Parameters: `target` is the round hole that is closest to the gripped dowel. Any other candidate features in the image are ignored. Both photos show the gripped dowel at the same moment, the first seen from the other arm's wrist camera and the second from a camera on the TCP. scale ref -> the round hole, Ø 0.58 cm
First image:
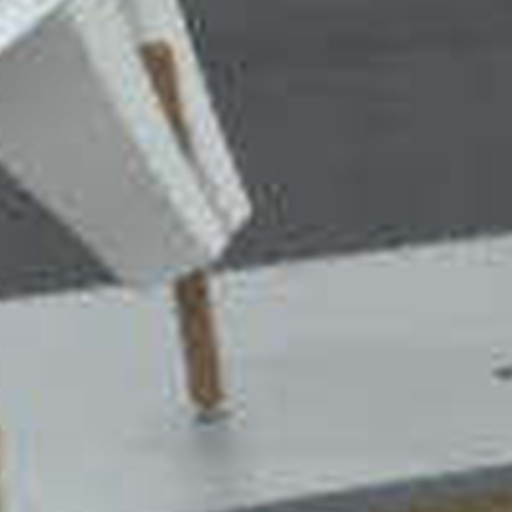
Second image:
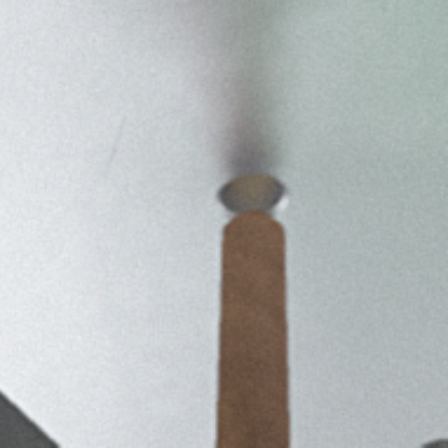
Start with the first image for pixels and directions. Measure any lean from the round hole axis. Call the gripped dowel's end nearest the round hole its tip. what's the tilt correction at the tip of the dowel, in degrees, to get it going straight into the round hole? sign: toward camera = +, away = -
+4°
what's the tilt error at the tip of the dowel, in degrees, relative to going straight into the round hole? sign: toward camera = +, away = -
-4°
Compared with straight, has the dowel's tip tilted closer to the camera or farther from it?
Farther from the camera.
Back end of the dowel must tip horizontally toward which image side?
Right
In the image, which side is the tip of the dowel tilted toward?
Right
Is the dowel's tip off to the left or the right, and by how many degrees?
The right, 2°
